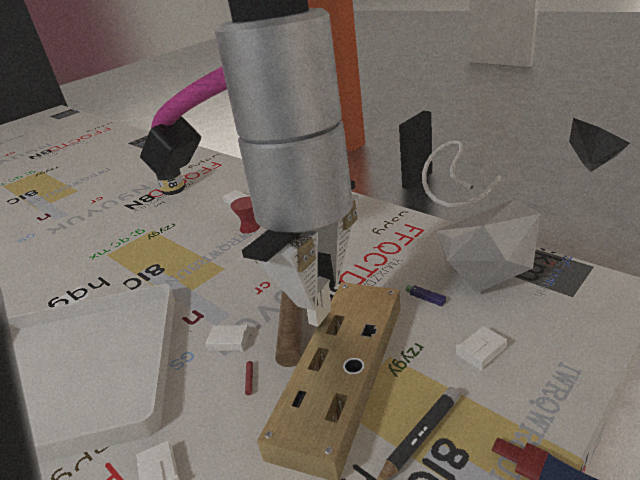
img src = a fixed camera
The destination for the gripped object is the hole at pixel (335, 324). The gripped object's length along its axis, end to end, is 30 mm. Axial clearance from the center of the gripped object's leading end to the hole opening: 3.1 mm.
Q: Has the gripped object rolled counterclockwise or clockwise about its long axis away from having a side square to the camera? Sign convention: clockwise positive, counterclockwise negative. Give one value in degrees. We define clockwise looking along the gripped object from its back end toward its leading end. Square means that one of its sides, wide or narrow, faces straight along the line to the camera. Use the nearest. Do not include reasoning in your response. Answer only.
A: 35
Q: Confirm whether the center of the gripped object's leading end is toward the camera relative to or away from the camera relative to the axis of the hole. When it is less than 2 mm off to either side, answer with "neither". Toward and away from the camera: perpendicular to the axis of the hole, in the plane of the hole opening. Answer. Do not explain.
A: Away
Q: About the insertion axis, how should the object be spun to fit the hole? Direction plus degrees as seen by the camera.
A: CCW 9°
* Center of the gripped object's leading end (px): [320, 316]
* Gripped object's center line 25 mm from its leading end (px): [317, 291]
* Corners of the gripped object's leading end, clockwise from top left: [322, 306], [331, 309], [318, 327], [308, 323]
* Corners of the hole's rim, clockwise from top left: [334, 314], [345, 316], [336, 335], [325, 333]
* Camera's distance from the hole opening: 38.3 cm
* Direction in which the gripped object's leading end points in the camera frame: [0.08, 0.82, 0.56]
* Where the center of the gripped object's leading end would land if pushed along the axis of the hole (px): [320, 319]
